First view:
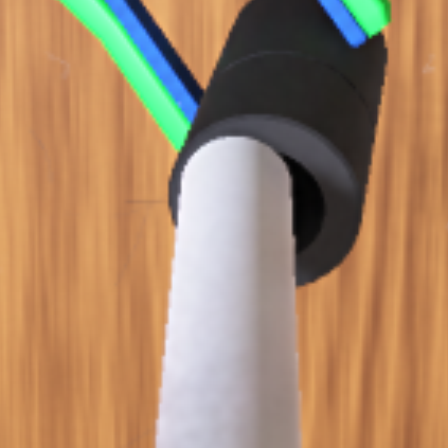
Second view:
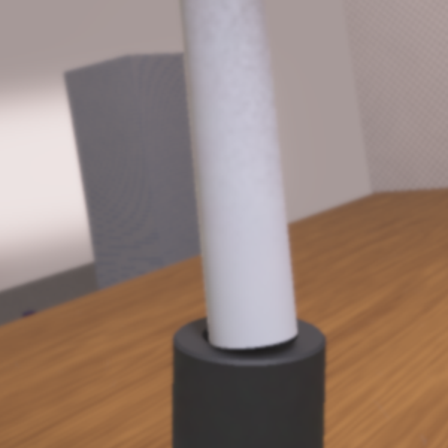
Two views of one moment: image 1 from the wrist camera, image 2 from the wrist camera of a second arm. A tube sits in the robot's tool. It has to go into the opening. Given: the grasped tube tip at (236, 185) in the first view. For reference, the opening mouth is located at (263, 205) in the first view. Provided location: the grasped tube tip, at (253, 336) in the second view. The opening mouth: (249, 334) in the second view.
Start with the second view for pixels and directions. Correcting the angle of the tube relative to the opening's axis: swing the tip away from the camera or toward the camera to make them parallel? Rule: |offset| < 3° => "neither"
away
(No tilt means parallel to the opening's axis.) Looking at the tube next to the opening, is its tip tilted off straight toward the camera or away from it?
Its tip is tilted off toward the camera.
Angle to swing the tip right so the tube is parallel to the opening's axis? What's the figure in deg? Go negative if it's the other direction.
-6
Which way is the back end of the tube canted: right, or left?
It's canted left.
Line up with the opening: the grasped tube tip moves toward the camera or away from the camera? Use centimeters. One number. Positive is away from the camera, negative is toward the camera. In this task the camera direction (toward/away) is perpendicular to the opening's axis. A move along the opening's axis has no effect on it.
0.36
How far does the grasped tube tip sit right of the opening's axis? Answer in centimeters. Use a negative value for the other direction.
0.04
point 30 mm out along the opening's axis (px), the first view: (211, 389)
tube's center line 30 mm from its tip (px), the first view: (230, 370)
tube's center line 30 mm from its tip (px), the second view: (230, 94)
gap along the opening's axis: 0.09 cm
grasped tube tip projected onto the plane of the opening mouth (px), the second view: (253, 343)
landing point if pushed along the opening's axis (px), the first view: (237, 181)
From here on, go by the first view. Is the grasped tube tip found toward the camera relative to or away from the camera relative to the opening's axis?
toward
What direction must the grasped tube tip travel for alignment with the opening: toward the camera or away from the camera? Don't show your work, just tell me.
away
